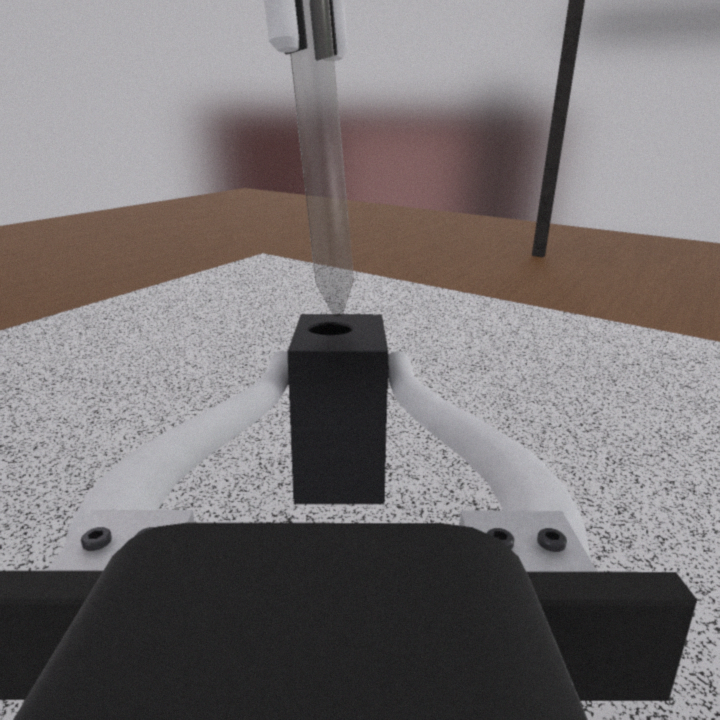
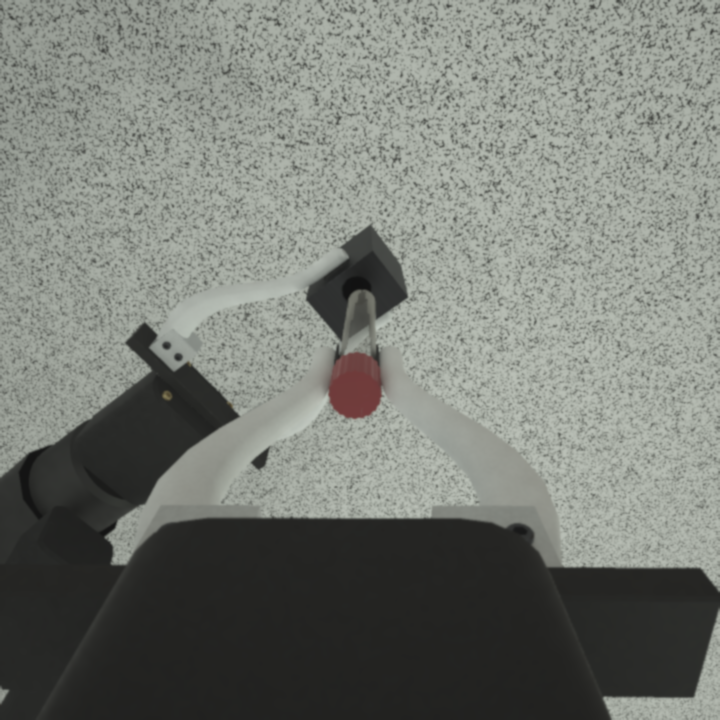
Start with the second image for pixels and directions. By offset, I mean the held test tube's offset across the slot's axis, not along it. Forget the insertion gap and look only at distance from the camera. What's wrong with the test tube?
Too far from the camera.
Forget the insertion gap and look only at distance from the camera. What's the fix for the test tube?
Move it toward the camera.
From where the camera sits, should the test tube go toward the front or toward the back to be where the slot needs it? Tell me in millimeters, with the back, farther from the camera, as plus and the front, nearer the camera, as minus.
-1.1 mm
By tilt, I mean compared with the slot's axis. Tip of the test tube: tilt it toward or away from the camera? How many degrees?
Toward, 6°
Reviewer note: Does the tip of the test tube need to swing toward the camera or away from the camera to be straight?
The tip needs to swing 6° toward the camera.
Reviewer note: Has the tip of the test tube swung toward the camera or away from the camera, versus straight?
The tip has swung 6° away from the camera.
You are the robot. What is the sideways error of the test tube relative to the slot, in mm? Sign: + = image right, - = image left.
+2.5 mm
